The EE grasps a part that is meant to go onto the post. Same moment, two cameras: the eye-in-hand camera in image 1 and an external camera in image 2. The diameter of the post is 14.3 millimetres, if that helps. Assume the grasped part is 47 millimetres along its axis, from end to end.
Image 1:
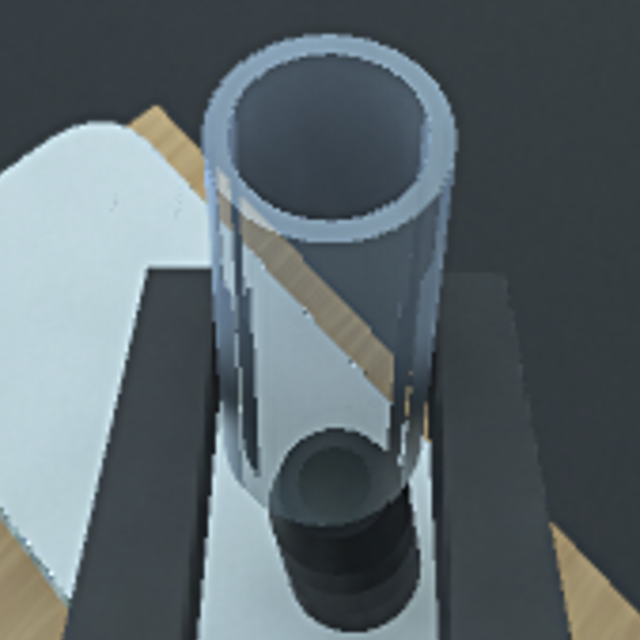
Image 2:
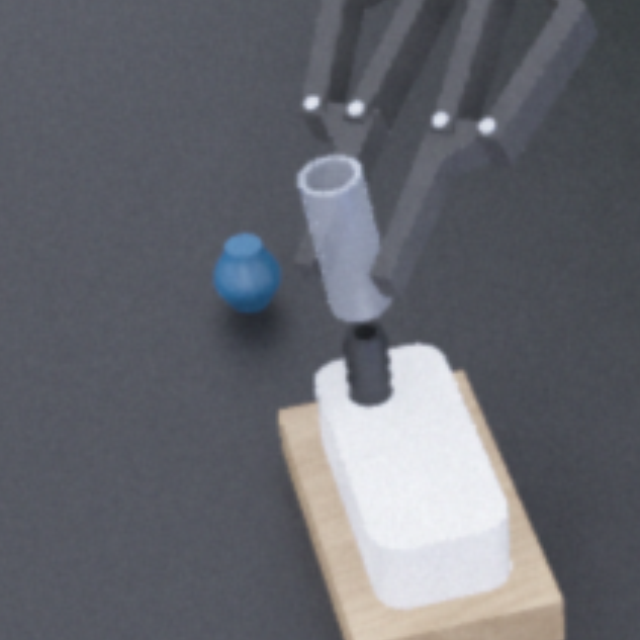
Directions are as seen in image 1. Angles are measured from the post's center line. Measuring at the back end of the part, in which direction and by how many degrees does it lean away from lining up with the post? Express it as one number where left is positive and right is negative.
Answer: -6.6°
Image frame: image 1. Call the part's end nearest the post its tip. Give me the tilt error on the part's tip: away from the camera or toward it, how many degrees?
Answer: Toward the camera, 1.9°
